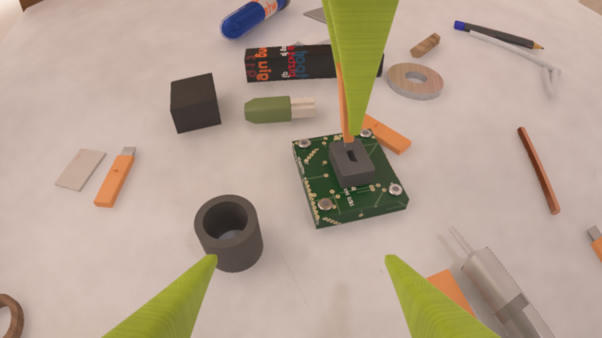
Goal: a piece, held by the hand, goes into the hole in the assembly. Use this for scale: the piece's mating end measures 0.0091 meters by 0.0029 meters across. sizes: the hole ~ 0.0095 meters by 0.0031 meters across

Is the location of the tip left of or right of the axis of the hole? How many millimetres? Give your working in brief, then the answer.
Tip at (347, 143), hole at (351, 155)
Gap along the axis ≈ 2.8 mm
Pushed straight in, it lands at (346, 148)
Its miss has a component of 5.5 px left
Scale that way ≈ 2.1 px/mm
Offset = 5.5 / 2.1 = 2.6 mm
So: Left, 2.6 mm
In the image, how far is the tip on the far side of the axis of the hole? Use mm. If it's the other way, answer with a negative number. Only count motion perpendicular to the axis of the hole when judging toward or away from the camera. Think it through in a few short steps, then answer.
Tip at (347, 143), hole at (351, 155)
Gap along the axis ≈ 2.8 mm
Pushed straight in, it lands at (346, 148)
Its miss has a component of 6.9 px away from the camera
Scale that way ≈ 1.45 px/mm
Offset = 6.9 / 1.45 = 4.8 mm
So: 4.8
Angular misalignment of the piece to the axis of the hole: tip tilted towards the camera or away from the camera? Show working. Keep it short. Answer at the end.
If it were straight, the piece would be seen about 47° from end-on
It's seen about 40° from end-on
Its top leans 47 - 40 = 7° towards the camera, so its tip points away from the camera
So: Away
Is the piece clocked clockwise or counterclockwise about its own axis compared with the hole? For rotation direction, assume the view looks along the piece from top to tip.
Clockwise
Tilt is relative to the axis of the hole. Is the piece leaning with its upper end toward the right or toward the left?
Its upper end is leaning toward the left.
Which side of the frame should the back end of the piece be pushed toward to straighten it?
Right
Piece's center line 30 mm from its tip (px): (345, 97)
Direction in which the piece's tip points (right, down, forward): [0.13, 0.59, 0.80]
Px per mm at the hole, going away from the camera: 1.5
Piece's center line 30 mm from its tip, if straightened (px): (352, 91)
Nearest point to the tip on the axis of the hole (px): (352, 151)
